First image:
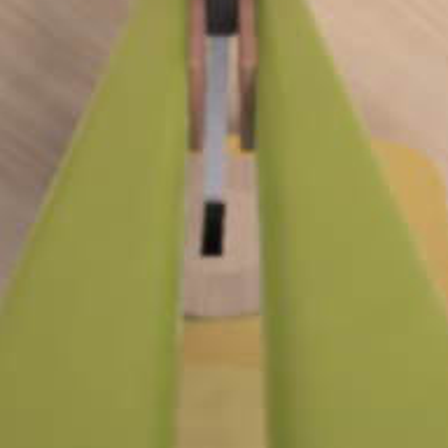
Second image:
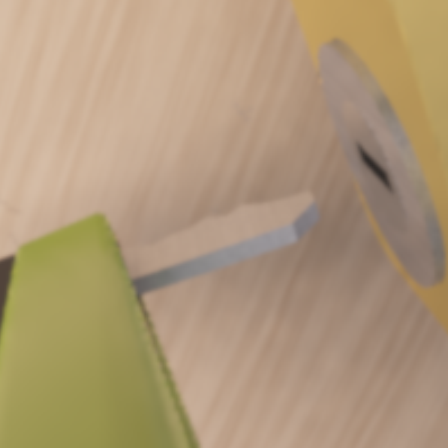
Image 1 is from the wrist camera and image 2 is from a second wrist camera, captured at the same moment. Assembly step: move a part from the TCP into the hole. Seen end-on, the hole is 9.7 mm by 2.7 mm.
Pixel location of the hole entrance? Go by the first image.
(213, 229)
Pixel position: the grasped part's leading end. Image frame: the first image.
(212, 193)
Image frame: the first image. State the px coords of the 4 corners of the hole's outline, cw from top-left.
(203, 201), (226, 201), (223, 258), (199, 257)
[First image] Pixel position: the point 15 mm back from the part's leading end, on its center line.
(217, 78)
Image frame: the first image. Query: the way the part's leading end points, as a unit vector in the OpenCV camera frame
[-0.04, 0.92, 0.40]
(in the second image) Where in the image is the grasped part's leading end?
(314, 204)
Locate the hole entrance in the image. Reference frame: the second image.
(374, 166)
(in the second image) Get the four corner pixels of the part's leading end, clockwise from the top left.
(309, 190), (314, 200), (320, 218), (315, 207)
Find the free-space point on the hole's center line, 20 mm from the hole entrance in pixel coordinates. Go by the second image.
(199, 245)
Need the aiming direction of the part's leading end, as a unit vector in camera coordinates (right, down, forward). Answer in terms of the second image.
[0.91, -0.34, -0.22]
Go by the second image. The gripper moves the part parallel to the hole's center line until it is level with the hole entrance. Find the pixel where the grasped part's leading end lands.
(381, 173)
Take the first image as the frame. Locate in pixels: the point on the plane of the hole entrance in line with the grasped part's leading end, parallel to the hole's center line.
(213, 242)
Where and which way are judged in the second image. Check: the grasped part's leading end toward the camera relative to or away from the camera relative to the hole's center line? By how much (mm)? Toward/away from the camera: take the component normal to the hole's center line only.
2.0 mm toward
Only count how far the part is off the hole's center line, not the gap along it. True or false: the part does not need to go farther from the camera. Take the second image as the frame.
False
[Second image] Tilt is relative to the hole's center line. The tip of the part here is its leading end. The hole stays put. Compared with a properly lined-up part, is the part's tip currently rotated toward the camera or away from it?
The tip is rotated 4° toward the camera.
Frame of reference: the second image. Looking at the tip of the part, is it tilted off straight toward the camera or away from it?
Toward
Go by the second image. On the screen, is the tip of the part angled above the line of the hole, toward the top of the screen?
No
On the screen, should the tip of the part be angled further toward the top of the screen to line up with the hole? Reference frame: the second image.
Yes
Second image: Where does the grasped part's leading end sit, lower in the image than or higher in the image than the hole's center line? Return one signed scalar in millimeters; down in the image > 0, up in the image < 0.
1.0
